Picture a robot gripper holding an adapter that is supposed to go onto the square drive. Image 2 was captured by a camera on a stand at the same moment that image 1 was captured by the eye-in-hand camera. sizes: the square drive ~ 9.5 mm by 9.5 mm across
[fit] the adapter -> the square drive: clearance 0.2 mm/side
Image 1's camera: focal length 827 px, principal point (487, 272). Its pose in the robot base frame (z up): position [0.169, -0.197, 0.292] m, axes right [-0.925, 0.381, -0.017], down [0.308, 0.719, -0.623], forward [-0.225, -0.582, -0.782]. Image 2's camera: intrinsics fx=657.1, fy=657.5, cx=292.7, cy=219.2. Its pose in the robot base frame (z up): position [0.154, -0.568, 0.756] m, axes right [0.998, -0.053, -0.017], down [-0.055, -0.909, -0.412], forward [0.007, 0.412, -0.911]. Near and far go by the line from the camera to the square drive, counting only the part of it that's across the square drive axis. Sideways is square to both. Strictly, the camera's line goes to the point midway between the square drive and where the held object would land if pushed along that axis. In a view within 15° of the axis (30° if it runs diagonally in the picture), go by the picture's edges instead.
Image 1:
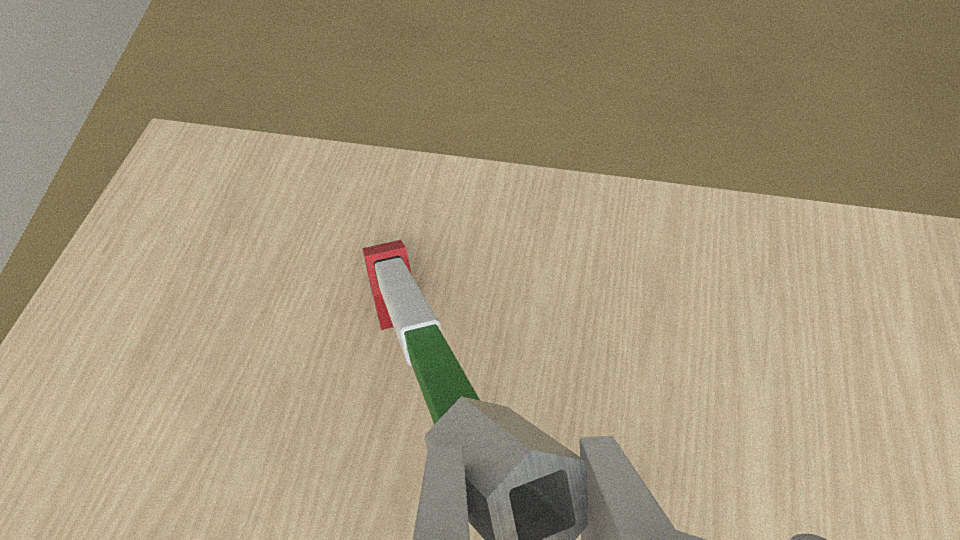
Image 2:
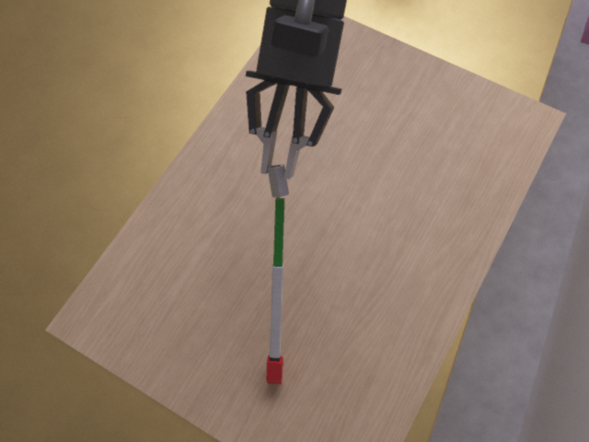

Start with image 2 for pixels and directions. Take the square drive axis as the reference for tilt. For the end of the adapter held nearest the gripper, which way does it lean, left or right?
left
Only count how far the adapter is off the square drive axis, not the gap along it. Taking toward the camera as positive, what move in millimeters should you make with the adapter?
-2 mm
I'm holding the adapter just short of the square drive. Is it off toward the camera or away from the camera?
It's off toward the camera.
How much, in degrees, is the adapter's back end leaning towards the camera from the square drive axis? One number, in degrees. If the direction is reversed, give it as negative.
0
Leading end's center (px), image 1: (471, 444)
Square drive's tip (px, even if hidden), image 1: (470, 444)
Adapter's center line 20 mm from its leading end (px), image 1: (514, 483)
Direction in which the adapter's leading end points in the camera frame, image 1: [-0.38, -0.13, 0.92]
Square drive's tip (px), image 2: (280, 198)
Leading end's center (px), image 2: (280, 195)
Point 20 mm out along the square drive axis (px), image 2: (280, 179)
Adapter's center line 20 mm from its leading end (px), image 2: (277, 176)
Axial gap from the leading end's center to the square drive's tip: 4 mm
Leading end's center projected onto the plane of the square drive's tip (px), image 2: (280, 199)
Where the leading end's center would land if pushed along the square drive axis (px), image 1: (467, 435)
